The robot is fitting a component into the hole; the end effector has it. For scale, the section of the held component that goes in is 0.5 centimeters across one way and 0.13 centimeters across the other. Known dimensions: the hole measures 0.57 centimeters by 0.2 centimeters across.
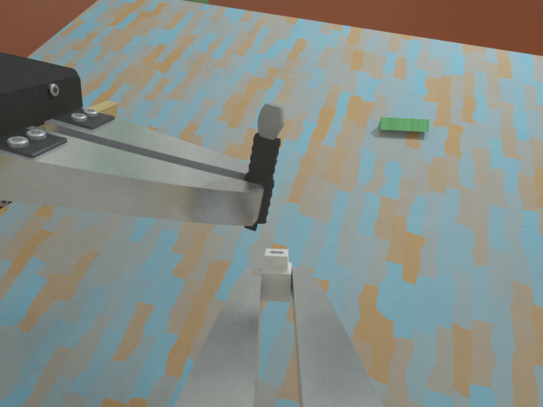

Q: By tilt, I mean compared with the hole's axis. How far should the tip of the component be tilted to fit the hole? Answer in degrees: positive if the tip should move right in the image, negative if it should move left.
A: +11.1°

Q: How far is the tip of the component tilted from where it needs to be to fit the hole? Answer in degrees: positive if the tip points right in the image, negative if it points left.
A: -11.1°

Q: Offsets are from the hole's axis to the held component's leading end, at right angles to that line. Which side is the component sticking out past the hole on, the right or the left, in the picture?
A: left

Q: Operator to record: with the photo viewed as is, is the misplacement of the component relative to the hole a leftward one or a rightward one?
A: Leftward

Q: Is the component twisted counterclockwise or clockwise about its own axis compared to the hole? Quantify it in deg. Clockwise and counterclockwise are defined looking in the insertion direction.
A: Can't tell exactly from this view: probably between 18.0 deg clockwise and 20.0 deg counterclockwise. A closer look or another angle would help.

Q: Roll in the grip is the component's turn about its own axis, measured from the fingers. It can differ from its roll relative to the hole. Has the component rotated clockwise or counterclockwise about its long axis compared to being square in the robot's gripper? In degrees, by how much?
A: Hard to tell from this view: somewhere between 21.0 deg clockwise and 17.0 deg counterclockwise. I'd look again from closer, or from another side.

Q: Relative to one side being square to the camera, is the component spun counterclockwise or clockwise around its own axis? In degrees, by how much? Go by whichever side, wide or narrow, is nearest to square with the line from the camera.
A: Unclear from this view: probably between 39.0 deg clockwise and 1.0 deg clockwise. A closer look or another angle would help.

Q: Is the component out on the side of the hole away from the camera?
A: No

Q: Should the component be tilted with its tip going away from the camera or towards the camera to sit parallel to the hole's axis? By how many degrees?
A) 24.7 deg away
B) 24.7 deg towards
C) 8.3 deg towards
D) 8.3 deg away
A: C

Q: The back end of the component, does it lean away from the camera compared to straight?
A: No

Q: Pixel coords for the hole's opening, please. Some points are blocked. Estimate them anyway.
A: x=276, y=252

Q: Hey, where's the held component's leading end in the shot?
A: x=250, y=228

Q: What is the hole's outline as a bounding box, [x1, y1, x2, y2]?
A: [269, 250, 283, 253]

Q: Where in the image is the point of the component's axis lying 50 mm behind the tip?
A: x=273, y=108

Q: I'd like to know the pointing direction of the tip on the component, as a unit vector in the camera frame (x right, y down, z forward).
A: [-0.19, 0.85, 0.50]

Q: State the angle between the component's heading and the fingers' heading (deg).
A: 90.0 deg

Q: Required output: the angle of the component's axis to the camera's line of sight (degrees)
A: 55.4 deg

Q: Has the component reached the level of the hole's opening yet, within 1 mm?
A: No

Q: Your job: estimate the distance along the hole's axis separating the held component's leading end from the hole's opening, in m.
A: 0.0133 m

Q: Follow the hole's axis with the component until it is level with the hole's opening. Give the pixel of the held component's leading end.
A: x=251, y=257

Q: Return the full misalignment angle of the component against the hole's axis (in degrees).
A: 13.8 deg
